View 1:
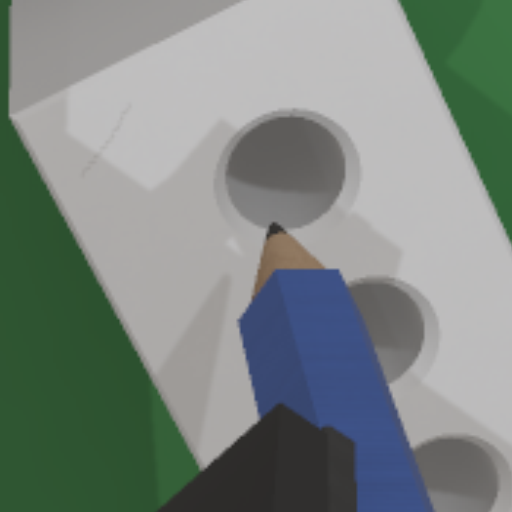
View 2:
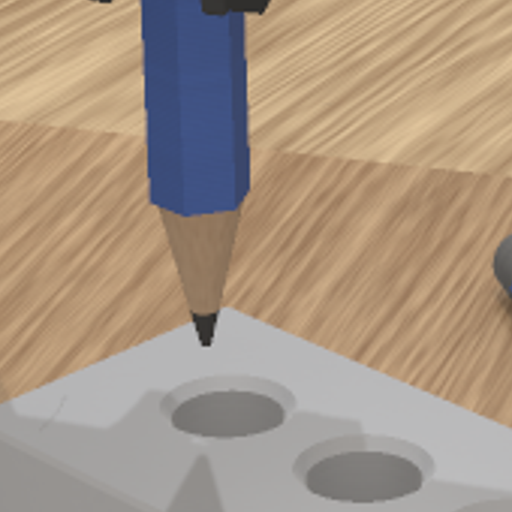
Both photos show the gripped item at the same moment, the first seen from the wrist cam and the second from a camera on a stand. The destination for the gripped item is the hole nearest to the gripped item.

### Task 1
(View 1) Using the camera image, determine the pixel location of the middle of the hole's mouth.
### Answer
(288, 179)
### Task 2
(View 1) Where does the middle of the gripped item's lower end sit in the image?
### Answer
(274, 228)
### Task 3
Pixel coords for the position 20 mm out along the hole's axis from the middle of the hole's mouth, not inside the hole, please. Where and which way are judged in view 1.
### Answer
(328, 288)
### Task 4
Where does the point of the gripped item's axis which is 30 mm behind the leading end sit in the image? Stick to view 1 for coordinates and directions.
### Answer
(334, 431)
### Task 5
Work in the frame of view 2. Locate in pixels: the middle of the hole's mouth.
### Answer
(228, 405)
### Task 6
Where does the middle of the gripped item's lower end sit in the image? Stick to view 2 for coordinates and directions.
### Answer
(206, 344)
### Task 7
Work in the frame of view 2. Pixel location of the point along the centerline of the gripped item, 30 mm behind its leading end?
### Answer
(194, 52)
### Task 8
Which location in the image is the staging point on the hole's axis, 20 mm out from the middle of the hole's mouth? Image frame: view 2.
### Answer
(223, 215)
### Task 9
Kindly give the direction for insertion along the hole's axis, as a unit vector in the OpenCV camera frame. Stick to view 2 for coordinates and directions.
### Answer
[0.00, 0.96, 0.28]
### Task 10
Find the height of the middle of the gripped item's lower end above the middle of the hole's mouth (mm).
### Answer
7 mm
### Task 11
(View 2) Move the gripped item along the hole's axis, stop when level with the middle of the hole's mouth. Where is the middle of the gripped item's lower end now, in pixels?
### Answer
(207, 413)
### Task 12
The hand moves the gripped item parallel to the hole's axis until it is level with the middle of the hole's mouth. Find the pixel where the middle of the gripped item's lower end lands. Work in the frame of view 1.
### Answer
(261, 190)
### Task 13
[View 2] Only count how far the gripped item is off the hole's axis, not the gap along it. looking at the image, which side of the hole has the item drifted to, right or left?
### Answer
left
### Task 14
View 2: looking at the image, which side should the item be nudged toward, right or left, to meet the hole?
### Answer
right
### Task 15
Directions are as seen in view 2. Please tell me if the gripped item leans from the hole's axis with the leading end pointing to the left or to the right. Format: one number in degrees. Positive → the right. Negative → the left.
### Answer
+1
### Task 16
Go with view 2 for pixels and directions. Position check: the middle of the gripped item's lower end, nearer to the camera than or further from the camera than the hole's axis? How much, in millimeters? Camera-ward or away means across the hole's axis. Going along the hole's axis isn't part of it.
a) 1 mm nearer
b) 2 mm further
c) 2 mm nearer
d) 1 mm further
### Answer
c
